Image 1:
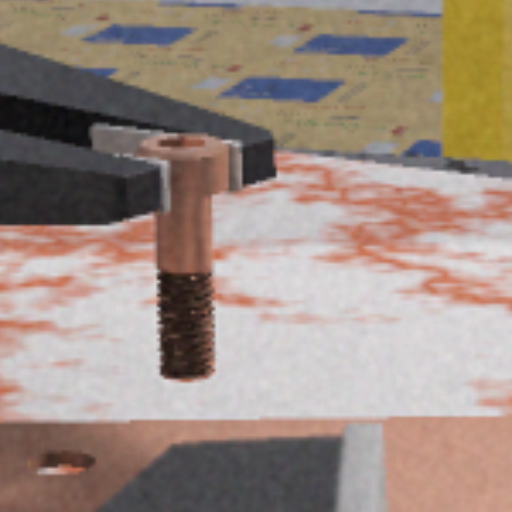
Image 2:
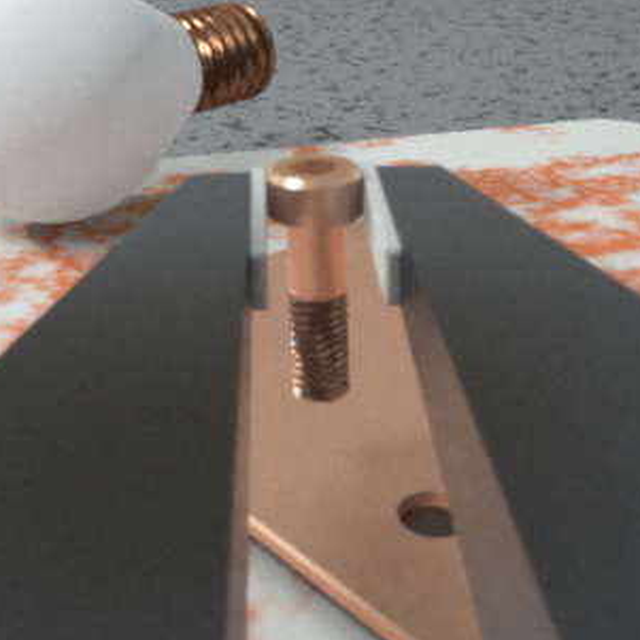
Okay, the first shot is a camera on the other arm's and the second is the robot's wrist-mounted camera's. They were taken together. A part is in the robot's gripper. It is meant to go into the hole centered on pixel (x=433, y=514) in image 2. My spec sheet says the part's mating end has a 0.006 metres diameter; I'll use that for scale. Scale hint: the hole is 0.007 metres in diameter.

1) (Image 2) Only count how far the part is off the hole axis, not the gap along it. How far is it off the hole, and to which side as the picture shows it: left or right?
10.9 mm to the left
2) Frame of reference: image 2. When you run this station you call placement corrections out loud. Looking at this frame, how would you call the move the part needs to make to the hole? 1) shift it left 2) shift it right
2
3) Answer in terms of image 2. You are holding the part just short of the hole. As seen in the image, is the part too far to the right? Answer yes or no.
No
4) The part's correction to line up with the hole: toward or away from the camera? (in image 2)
Toward
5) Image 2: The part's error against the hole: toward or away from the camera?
Away
